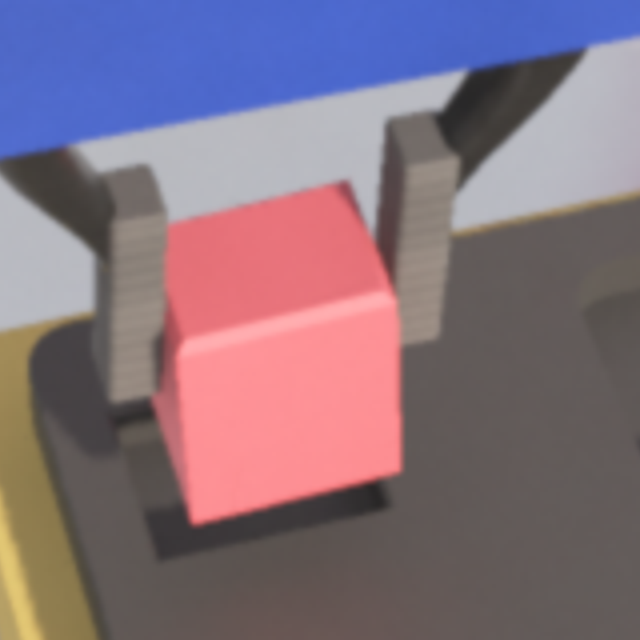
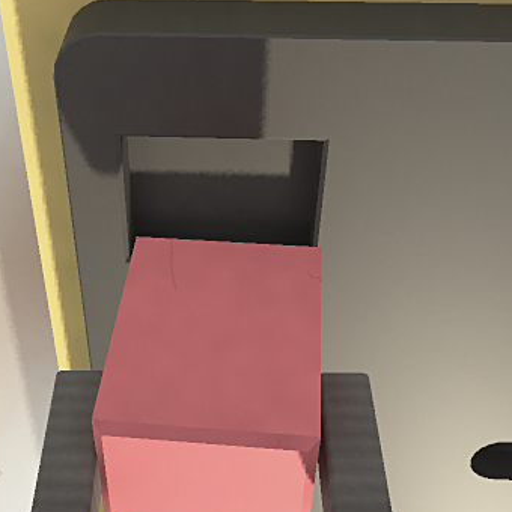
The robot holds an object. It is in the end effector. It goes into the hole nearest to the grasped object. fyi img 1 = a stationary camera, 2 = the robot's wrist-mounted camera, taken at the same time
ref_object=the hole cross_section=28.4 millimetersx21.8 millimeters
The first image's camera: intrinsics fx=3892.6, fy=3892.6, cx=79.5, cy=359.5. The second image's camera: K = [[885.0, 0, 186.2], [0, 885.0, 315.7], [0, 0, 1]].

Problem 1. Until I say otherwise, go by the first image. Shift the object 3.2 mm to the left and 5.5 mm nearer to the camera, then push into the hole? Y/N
No. That move goes the wrong way. Swing the object's back end 2.4° to the right, pivoting on its leading end. Shift the object 3.2 mm to the left and 5.5 mm further from the camera. Then slide it straight in.
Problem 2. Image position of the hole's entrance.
(248, 459)
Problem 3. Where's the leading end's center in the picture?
(275, 441)
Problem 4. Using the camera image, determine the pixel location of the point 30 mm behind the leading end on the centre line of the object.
(265, 287)
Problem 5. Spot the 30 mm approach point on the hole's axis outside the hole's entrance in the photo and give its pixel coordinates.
(248, 306)
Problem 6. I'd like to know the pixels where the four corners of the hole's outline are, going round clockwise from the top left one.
(112, 414), (336, 364), (388, 504), (158, 557)
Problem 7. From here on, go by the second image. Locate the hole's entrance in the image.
(220, 204)
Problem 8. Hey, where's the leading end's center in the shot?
(227, 287)
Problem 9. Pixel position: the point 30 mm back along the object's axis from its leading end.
(207, 453)
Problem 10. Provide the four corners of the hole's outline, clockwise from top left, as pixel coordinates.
(119, 138), (324, 143), (311, 264), (128, 259)
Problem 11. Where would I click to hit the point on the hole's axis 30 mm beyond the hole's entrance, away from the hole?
(211, 348)
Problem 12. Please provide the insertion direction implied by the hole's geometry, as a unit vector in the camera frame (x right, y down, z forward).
[0.07, -0.68, 0.73]
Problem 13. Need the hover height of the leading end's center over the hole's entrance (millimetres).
11.3 mm
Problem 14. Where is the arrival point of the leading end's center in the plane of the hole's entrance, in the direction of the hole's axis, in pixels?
(229, 238)
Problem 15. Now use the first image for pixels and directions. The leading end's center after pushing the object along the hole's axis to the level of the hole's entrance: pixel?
(275, 496)
